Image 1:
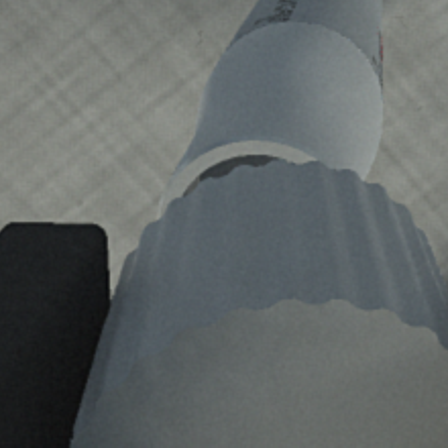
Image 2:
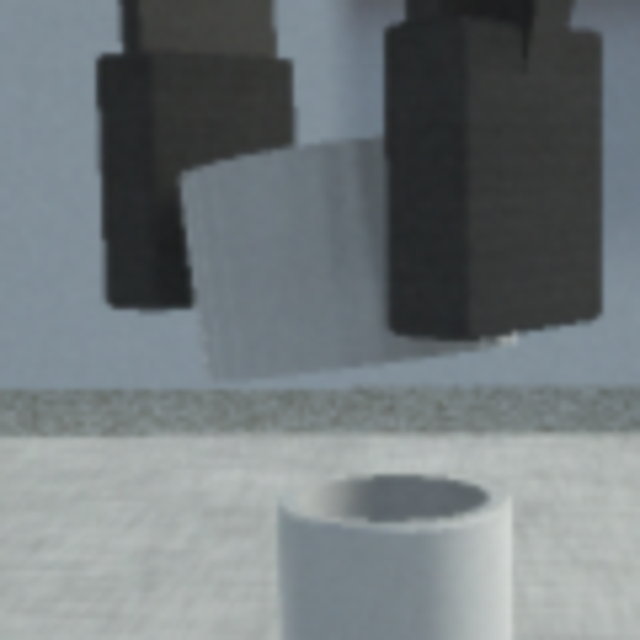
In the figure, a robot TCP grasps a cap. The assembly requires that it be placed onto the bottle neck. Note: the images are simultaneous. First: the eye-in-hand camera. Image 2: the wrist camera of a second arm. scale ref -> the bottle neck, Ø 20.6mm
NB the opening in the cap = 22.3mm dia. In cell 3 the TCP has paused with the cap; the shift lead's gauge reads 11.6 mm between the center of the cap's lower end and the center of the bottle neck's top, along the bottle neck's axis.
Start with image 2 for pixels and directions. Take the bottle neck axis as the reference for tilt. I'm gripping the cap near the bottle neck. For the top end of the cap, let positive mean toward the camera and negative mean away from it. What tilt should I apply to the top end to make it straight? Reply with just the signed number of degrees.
7
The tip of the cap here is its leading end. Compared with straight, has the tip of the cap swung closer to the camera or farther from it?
closer
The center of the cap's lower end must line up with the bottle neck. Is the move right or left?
Right
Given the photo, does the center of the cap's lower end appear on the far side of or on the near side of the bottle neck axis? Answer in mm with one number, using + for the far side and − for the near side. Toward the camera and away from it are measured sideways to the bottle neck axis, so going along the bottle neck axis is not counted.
2.6
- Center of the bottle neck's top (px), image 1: (257, 233)
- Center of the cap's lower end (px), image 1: (281, 309)
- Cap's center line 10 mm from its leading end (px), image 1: (285, 400)
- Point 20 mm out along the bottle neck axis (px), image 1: (214, 382)
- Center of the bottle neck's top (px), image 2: (393, 496)
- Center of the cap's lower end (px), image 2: (360, 362)
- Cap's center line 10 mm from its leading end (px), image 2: (346, 250)
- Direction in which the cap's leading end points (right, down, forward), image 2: [0.13, 0.99, 0.01]
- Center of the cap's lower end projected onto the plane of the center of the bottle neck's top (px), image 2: (362, 490)
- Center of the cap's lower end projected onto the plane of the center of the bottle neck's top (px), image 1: (295, 234)
